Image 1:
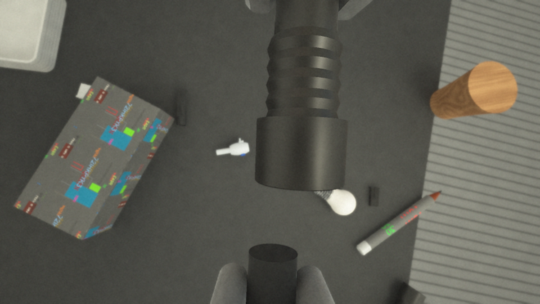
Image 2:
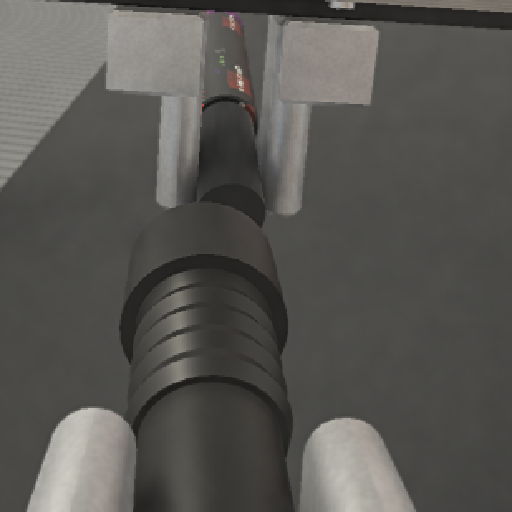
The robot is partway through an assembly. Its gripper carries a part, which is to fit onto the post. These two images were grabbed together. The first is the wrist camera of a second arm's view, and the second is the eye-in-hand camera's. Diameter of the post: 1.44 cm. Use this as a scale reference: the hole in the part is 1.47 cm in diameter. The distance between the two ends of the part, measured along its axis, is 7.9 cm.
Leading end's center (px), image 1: (298, 181)
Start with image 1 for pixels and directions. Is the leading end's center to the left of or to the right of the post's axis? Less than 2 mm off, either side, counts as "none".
Right
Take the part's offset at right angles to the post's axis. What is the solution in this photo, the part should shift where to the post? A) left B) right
A
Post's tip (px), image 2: (231, 214)
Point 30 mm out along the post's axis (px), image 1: (278, 150)
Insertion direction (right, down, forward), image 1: [-0.05, 1.00, -0.06]
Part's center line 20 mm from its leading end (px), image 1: (301, 111)
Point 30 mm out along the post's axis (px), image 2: (237, 316)
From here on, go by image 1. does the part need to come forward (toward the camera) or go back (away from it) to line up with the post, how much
back, 2 mm
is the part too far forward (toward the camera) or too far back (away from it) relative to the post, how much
too far forward, 2 mm
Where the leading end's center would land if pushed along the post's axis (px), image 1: (295, 256)
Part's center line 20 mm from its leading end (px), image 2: (204, 340)
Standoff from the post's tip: 21 mm
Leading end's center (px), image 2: (201, 267)
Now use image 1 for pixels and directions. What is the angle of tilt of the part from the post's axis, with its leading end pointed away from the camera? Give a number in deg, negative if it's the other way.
+7
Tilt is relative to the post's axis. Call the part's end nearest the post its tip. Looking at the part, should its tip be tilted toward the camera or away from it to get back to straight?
toward
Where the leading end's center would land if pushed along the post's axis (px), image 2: (202, 202)
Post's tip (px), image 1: (273, 251)
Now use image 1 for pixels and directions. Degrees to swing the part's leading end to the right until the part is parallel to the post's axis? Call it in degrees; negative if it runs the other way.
0
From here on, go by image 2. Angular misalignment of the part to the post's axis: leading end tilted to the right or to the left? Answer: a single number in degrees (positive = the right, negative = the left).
-2
